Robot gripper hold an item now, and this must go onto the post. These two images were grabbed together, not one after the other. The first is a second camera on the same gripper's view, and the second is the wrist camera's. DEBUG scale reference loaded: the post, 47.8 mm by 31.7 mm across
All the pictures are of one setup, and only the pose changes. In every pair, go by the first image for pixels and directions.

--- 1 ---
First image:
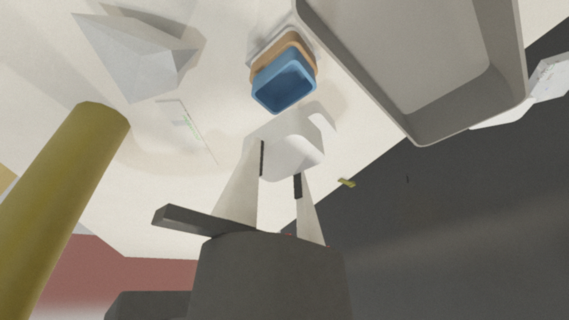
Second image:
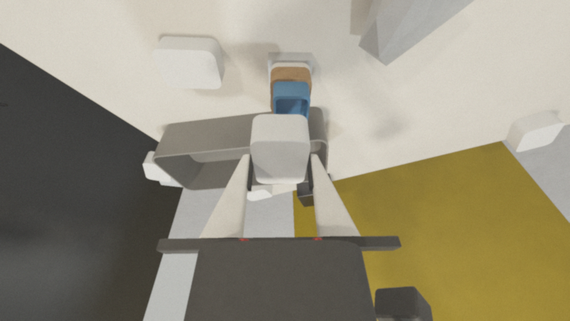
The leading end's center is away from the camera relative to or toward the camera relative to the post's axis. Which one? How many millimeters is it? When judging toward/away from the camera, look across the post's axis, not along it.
away, 14.5 mm

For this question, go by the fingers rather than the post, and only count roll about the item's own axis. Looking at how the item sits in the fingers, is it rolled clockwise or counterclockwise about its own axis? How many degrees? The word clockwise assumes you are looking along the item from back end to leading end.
0 degrees

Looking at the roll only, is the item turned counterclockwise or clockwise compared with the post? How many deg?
0 degrees

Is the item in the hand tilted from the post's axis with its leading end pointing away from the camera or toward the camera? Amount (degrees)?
0 degrees

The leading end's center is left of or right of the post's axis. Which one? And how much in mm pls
left, 2.0 mm

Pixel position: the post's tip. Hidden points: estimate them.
(283, 91)

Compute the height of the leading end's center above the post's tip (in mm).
36.8 mm

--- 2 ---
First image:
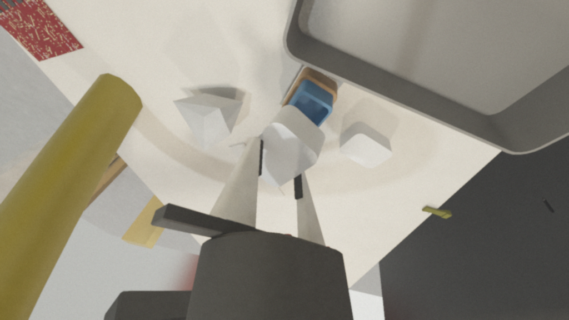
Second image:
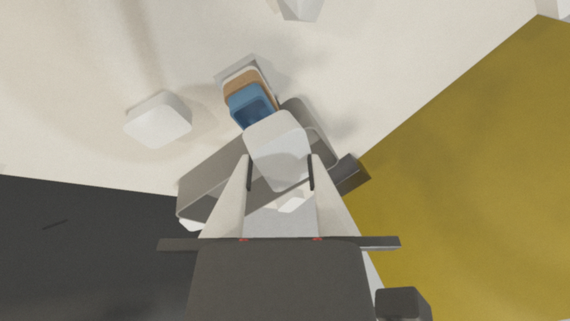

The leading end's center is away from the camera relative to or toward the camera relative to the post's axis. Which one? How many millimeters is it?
toward, 2.5 mm

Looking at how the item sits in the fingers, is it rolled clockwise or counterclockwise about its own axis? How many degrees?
counterclockwise, 18 degrees

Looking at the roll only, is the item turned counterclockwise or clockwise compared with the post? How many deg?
clockwise, 8 degrees

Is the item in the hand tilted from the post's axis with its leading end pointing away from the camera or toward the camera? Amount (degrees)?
away, 3 degrees

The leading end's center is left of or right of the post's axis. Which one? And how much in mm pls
left, 8.2 mm

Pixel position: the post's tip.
(303, 119)

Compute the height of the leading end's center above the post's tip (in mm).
33.3 mm

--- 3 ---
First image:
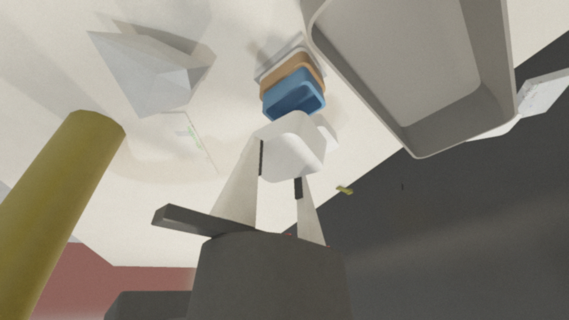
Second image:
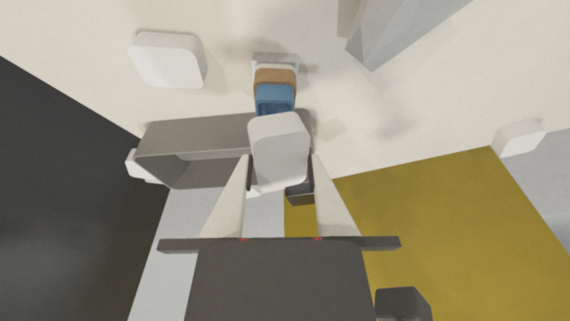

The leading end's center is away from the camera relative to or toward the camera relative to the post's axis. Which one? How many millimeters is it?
away, 3.6 mm

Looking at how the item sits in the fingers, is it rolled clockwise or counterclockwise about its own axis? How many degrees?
counterclockwise, 1 degree

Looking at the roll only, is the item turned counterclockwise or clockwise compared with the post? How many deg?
counterclockwise, 2 degrees

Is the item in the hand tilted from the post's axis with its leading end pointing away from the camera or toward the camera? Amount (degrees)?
away, 6 degrees

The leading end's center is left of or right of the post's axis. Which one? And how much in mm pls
left, 6.9 mm

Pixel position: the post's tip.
(293, 108)

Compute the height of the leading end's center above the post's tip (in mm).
31.1 mm

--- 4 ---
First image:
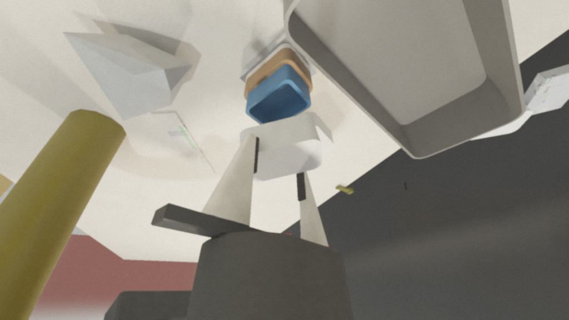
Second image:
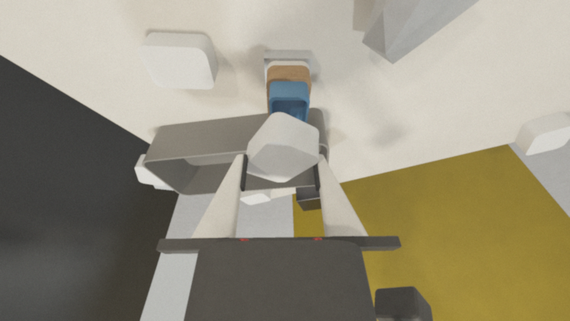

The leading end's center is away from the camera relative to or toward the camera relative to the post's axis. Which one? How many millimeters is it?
away, 7.8 mm

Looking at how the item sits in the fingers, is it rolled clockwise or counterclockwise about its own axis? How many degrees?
clockwise, 29 degrees

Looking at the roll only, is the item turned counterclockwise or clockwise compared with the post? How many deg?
clockwise, 29 degrees

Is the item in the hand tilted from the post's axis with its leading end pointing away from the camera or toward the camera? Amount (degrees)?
toward, 1 degree

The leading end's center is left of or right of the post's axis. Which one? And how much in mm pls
right, 1.2 mm

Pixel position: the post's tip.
(277, 108)

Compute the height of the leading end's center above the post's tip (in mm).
24.7 mm

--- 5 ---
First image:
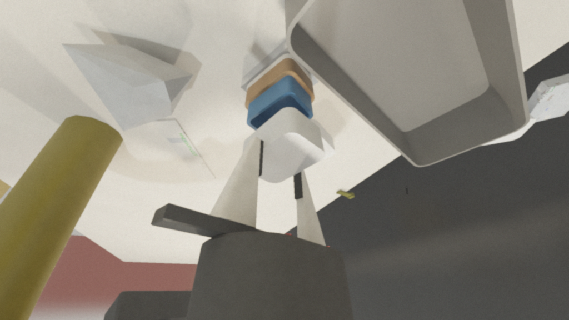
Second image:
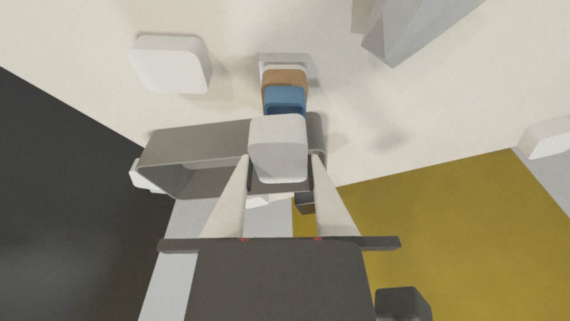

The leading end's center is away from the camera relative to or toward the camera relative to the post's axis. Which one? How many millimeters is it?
away, 3.7 mm

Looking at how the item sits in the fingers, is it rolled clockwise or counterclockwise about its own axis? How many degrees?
counterclockwise, 6 degrees

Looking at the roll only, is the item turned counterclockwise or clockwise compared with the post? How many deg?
counterclockwise, 6 degrees

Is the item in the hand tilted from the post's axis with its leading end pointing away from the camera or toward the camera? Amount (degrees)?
away, 1 degree

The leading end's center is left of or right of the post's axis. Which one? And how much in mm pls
right, 1.1 mm

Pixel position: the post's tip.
(279, 119)

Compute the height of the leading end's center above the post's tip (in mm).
16.1 mm

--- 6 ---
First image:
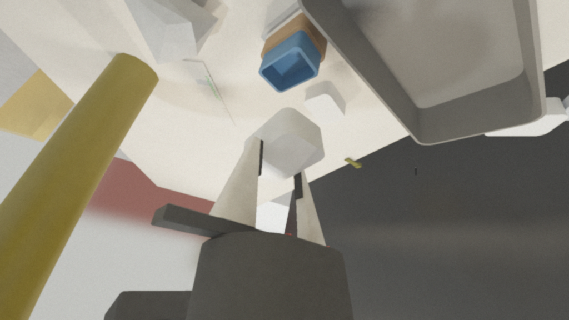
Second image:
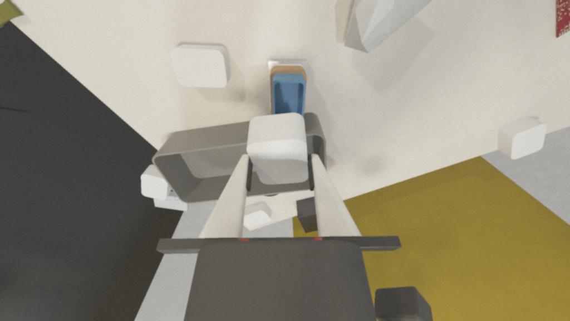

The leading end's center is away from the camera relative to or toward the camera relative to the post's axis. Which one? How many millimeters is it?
away, 3.0 mm

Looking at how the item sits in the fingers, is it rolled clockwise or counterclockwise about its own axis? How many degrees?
counterclockwise, 8 degrees

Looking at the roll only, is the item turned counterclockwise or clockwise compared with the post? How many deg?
counterclockwise, 8 degrees

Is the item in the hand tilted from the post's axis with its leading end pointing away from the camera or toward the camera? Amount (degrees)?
away, 13 degrees

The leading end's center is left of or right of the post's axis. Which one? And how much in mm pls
right, 8.5 mm

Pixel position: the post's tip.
(287, 73)

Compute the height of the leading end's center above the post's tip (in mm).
61.7 mm
